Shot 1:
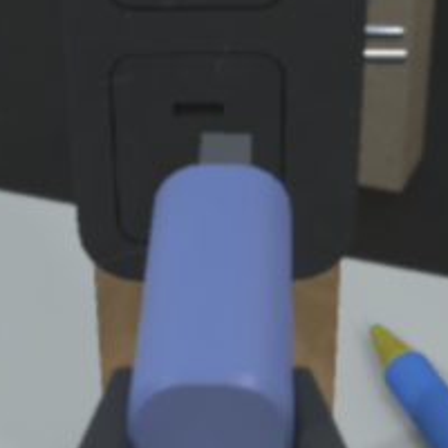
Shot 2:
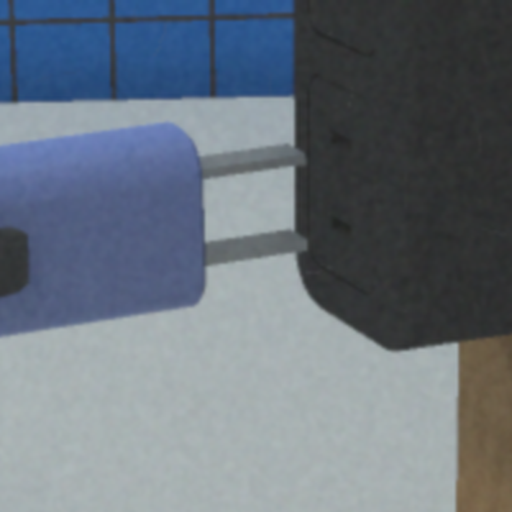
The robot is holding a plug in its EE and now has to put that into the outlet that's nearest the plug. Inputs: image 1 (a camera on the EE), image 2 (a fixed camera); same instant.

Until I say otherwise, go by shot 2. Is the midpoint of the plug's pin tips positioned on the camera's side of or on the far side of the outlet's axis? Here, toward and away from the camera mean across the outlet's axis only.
camera's side
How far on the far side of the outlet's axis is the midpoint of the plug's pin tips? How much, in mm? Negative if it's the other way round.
-3.6
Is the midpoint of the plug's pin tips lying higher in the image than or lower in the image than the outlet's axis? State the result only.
lower
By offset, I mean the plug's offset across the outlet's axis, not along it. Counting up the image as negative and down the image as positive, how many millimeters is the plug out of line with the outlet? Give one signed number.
+0.9 mm
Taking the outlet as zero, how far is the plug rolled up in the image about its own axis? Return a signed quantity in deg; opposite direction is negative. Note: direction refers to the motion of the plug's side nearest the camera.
0
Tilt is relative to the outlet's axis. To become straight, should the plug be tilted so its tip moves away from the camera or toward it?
It should be tilted so its tip moves away from the camera.
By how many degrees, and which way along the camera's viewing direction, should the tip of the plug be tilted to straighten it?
2° away from the camera
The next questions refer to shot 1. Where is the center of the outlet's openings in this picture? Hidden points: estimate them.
[198, 152]
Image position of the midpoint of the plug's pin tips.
[226, 180]
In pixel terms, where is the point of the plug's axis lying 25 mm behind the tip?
[220, 289]
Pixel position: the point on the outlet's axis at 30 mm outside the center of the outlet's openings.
[196, 270]
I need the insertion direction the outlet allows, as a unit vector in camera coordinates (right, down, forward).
[0.00, -0.57, 0.82]
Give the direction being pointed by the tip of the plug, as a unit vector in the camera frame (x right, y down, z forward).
[0.04, -0.59, 0.80]
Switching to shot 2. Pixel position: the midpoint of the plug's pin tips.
[300, 196]
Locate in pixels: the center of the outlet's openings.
[341, 184]
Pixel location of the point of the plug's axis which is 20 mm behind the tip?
[169, 216]
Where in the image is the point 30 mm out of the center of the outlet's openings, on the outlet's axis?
[149, 210]
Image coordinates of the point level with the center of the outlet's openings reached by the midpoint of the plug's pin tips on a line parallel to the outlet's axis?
[352, 189]
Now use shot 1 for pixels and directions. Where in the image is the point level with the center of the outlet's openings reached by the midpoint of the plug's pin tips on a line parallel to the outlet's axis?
[225, 151]
